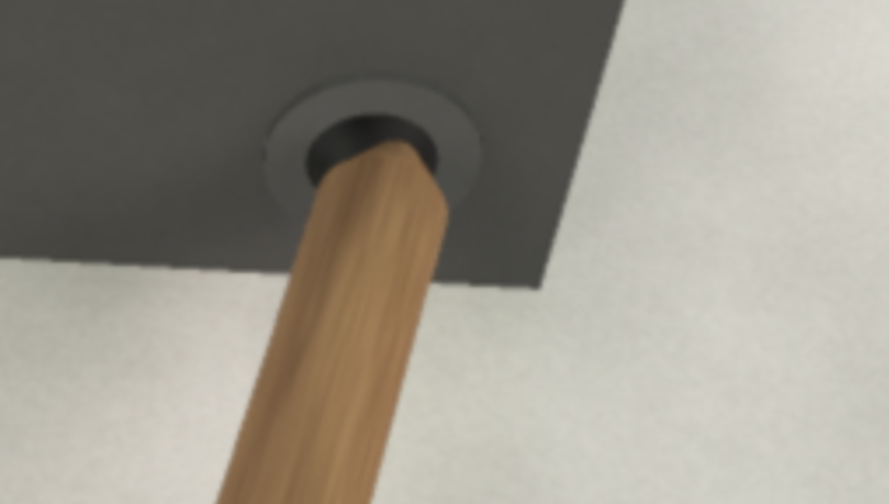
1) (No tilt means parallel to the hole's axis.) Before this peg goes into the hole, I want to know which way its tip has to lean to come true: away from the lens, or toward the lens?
Toward the lens
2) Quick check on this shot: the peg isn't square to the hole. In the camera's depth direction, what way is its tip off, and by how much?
Away from the camera, 4°
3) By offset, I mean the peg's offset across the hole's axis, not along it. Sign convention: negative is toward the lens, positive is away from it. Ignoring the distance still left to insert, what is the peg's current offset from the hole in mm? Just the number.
-0.9
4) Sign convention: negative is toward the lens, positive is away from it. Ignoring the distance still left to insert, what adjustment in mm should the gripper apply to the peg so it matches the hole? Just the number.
0.9
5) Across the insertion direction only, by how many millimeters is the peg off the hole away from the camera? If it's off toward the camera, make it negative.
-0.9 mm
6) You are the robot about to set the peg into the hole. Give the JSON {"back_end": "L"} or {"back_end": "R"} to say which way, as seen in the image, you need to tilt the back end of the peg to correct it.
{"back_end": "R"}
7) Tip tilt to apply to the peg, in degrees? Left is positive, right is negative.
+12°
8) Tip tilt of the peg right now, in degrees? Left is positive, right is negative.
-12°
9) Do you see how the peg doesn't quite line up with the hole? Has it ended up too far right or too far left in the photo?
It's ended up too far right.
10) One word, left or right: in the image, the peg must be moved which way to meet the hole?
left
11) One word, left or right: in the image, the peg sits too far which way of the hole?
right
